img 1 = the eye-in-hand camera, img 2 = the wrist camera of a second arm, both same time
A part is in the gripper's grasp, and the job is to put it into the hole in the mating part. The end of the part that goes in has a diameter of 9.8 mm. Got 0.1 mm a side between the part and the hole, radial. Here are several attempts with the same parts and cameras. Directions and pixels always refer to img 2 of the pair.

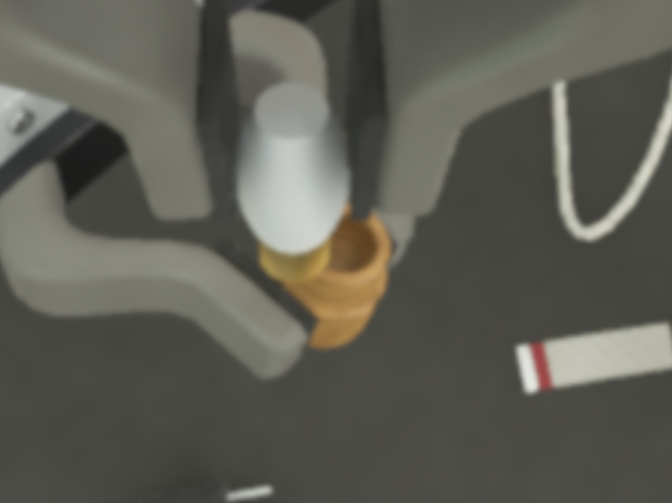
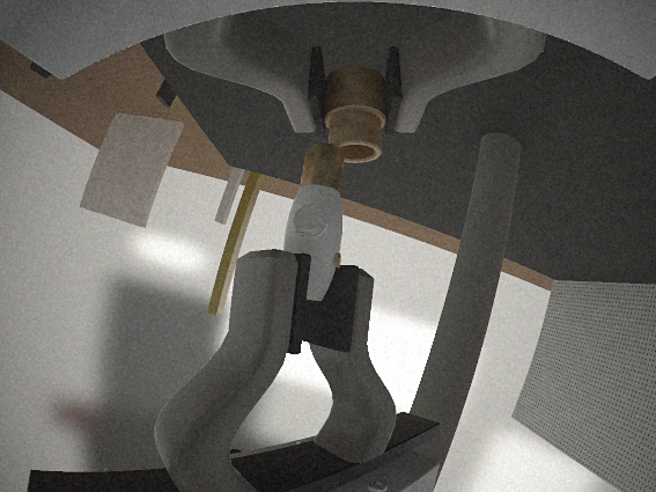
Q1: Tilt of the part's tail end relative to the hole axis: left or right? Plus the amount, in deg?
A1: 6 degrees left
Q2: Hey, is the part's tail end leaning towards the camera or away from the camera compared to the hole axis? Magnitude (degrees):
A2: 4 degrees towards
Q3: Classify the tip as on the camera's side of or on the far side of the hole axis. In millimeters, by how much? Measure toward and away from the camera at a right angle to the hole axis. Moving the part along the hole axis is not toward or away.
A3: 3.0 mm to the camera's side
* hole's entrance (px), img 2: (355, 153)
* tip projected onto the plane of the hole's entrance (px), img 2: (326, 148)
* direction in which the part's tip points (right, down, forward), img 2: [0.11, -0.99, 0.08]

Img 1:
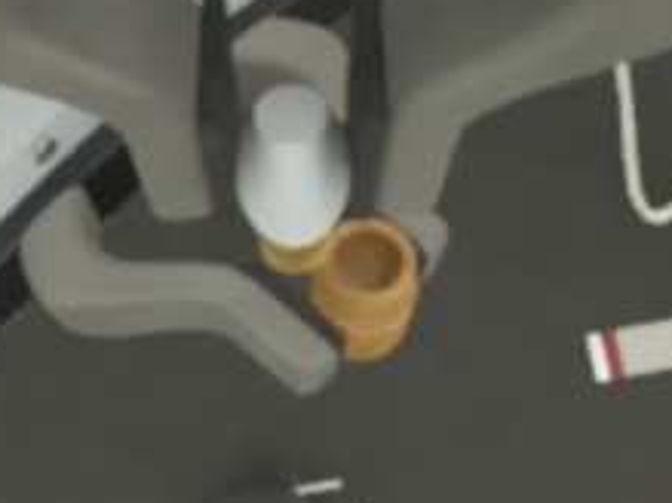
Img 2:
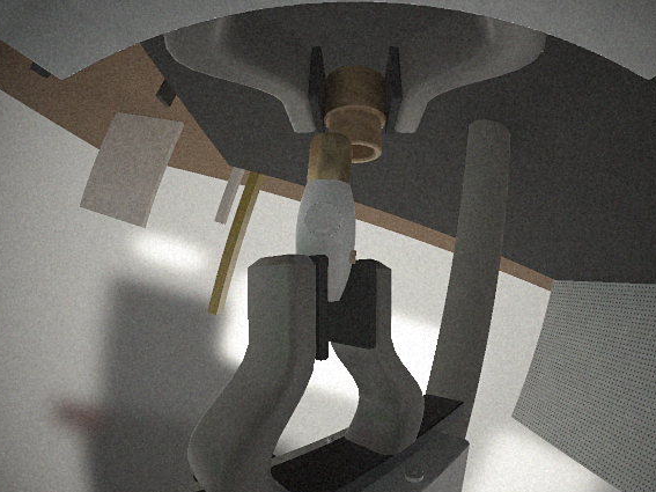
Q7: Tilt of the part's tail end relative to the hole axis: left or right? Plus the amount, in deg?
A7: 3 degrees left
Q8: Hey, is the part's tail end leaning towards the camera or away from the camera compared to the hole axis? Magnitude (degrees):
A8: 2 degrees away
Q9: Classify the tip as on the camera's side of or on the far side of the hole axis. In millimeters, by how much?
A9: 8.8 mm to the camera's side
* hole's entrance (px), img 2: (355, 153)
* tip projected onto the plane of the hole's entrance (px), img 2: (331, 138)
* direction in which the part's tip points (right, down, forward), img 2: [0.05, -1.00, -0.02]

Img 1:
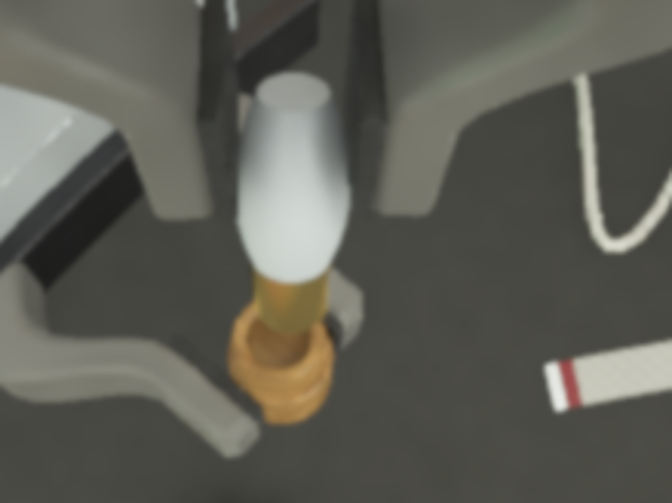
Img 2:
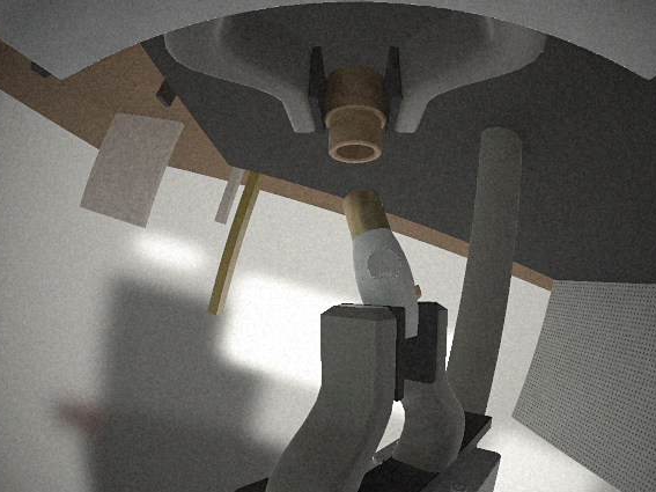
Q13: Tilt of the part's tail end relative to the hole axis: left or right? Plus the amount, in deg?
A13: 15 degrees right
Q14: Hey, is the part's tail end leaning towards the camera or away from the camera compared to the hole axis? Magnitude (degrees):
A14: 12 degrees towards
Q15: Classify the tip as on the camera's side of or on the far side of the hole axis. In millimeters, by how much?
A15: 1.5 mm to the far side
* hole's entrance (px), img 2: (355, 153)
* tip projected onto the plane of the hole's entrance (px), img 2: (359, 155)
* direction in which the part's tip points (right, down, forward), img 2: [-0.25, -0.94, 0.22]

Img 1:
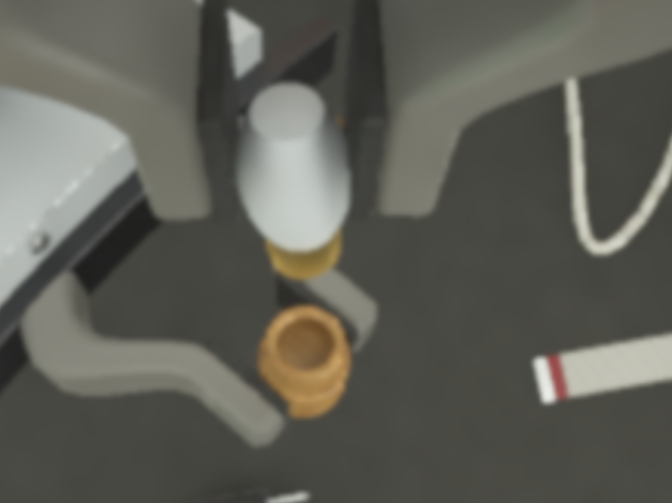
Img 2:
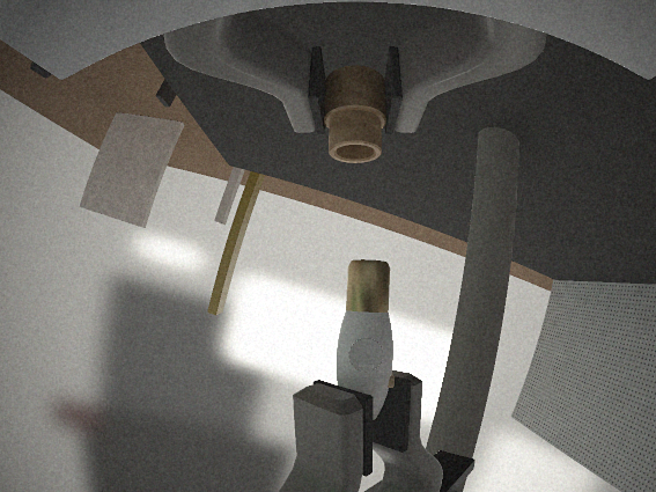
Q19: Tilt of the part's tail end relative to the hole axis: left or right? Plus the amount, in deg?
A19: 3 degrees left
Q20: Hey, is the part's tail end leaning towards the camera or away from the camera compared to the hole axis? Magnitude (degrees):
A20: 3 degrees towards
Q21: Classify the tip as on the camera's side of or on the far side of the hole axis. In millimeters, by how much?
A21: 3.9 mm to the camera's side
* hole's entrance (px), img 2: (355, 153)
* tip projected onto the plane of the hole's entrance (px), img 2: (368, 147)
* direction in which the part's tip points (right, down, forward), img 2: [0.05, -1.00, 0.06]

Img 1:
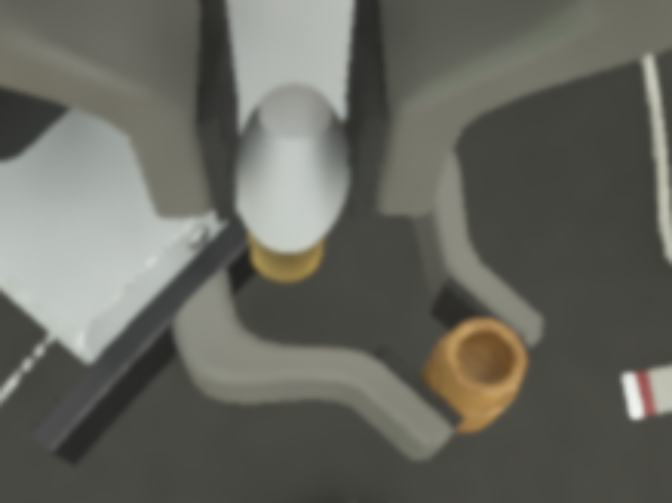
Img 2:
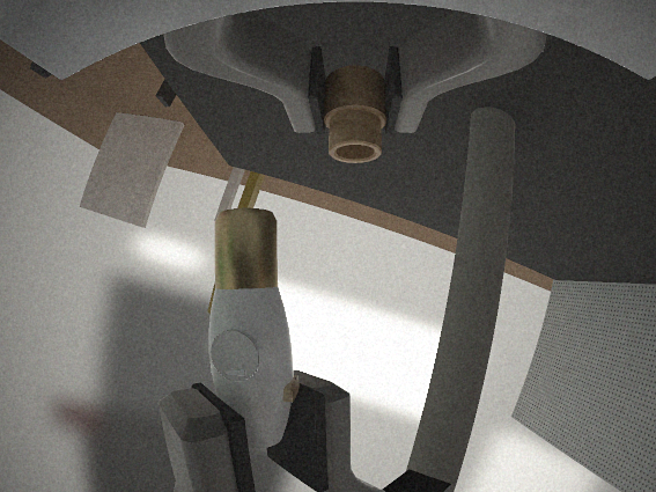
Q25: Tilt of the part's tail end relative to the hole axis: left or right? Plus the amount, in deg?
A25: 2 degrees right
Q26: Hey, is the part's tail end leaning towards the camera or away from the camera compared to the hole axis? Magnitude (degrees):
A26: 2 degrees away
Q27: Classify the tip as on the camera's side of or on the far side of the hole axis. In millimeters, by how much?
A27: 27.6 mm to the camera's side
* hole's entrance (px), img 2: (355, 153)
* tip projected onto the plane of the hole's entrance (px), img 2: (259, 90)
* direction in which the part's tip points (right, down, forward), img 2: [-0.02, -1.00, -0.02]
